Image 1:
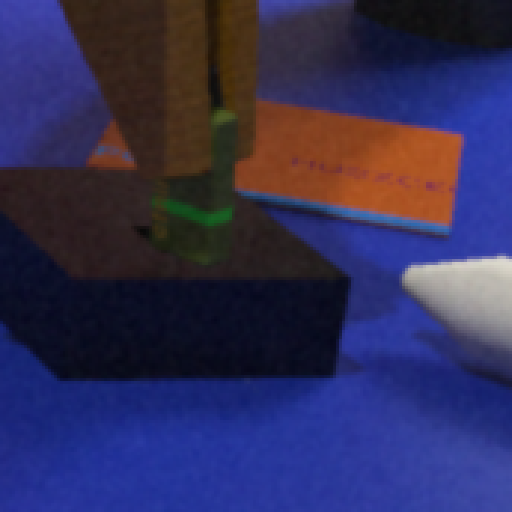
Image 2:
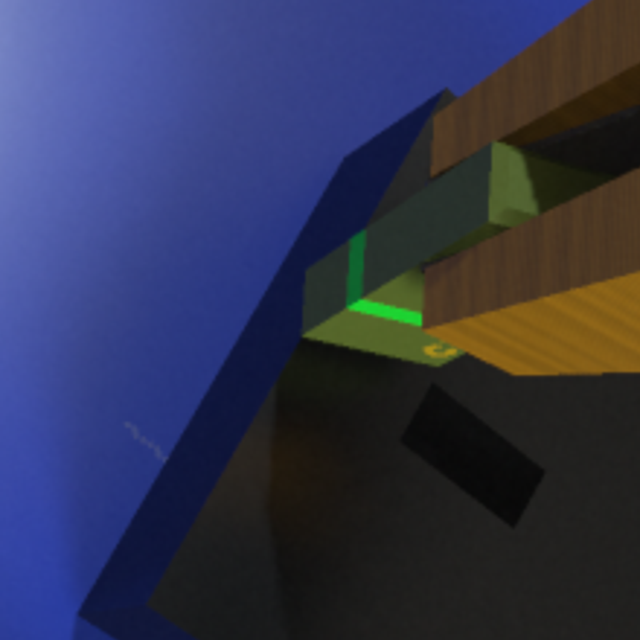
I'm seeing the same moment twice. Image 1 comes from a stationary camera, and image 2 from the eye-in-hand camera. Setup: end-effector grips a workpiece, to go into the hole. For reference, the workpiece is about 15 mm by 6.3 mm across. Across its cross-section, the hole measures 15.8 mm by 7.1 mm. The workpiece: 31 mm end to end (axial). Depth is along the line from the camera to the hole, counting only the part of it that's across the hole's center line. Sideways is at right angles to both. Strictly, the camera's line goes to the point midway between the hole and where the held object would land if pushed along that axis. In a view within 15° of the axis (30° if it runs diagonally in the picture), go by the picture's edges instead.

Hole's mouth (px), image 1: [162, 239]
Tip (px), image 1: [189, 256]
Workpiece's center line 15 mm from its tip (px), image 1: [193, 183]
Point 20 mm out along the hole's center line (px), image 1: [176, 145]
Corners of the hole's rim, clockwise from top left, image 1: [130, 226], [162, 226], [194, 253], [162, 253]
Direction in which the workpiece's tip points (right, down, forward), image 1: [-0.01, 0.94, 0.34]
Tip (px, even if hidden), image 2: [367, 322]
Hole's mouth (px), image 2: [473, 456]
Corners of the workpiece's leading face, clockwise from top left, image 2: [308, 285], [426, 313], [423, 357], [305, 331]
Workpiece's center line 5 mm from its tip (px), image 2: [395, 305]
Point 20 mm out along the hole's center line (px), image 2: [598, 425]
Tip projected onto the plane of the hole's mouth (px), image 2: [352, 329]
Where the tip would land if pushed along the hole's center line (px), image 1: [187, 270]
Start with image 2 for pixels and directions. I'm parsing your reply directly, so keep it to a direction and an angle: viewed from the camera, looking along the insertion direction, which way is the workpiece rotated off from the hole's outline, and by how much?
counterclockwise 25°
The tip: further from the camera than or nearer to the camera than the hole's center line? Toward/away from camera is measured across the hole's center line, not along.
Nearer
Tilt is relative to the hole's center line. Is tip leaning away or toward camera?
toward
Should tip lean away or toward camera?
away
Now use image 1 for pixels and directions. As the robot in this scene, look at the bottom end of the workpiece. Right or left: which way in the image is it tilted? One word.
right
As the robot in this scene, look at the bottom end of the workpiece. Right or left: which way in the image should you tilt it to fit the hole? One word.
left
